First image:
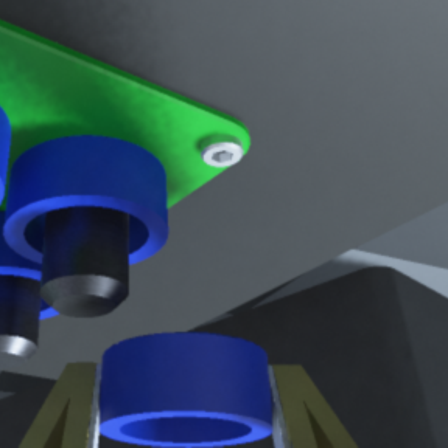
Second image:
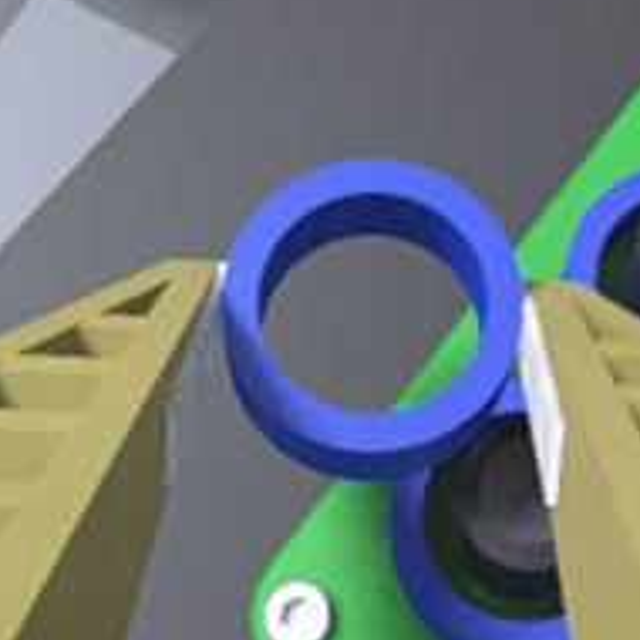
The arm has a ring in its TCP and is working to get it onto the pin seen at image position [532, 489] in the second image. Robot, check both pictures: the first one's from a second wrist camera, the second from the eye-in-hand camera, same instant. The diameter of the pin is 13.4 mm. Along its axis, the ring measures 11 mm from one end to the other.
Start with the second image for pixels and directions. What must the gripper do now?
Tilt the ring's tail end 2 degrees left and 2 degrees toward the bottom of the picture, pivoting on its leading end. Shift the ring 14.8 mm right and 12.5 mm toward the bottom of the picture. Then guide it straight on.
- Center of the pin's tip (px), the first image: (84, 306)
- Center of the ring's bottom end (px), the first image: (184, 356)
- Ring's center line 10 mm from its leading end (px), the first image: (185, 426)
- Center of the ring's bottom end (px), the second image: (370, 338)
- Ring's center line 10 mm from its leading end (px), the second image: (373, 301)
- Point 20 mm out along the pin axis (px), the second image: (547, 438)
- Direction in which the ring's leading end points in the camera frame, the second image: [-0.07, 0.49, 0.87]
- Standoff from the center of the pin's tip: 3.9 mm
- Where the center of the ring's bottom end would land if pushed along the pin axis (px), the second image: (371, 350)
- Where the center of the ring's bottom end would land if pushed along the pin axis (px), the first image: (183, 332)
